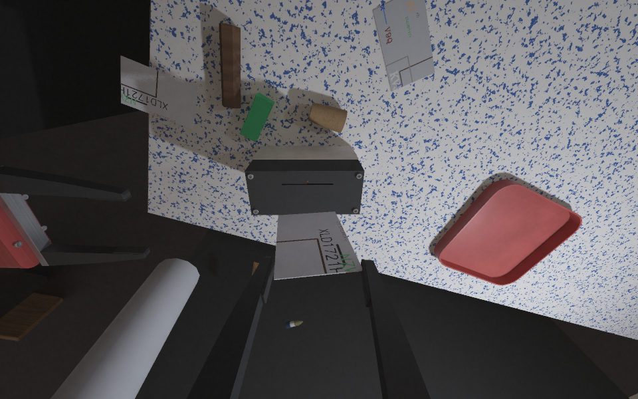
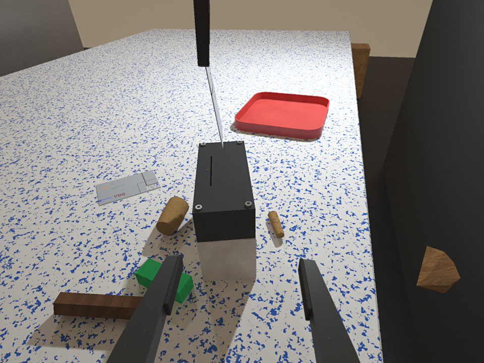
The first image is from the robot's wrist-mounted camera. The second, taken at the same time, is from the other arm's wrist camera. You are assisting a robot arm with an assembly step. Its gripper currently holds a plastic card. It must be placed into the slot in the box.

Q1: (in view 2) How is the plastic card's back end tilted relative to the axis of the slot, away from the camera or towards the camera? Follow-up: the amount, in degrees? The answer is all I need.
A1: Away, 7 degrees

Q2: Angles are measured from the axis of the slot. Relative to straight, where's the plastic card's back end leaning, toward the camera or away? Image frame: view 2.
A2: It's leaning away from the camera.

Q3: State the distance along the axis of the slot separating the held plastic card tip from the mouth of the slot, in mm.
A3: 36 mm

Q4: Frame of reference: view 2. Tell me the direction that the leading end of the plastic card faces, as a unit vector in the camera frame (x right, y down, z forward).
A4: [0.16, 0.86, 0.49]

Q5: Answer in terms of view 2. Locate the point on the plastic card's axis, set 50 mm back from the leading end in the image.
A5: [211, 83]

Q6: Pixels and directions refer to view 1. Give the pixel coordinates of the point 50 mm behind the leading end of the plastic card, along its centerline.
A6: [312, 242]

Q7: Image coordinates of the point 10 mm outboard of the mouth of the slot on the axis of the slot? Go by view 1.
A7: [307, 188]

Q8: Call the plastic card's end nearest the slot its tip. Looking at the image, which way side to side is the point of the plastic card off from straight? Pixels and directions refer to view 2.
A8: Right

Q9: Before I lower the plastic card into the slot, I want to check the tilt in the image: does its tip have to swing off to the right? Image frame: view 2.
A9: No

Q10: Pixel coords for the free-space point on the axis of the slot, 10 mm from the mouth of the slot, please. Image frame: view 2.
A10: [210, 161]

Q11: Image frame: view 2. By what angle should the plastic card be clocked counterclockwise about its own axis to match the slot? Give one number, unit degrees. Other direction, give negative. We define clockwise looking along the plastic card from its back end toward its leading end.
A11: 0

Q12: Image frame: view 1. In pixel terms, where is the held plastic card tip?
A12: [307, 213]

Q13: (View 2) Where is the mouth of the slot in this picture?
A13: [211, 169]

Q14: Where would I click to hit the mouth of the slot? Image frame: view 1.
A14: [307, 184]

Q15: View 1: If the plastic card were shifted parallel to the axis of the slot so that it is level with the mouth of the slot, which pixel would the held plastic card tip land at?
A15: [307, 196]

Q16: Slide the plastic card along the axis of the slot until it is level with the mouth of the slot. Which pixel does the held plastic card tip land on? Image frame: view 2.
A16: [224, 169]

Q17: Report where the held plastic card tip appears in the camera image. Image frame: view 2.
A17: [222, 137]

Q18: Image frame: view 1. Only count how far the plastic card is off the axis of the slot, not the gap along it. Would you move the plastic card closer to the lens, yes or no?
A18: Yes

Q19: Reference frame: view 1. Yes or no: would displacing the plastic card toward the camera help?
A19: Yes
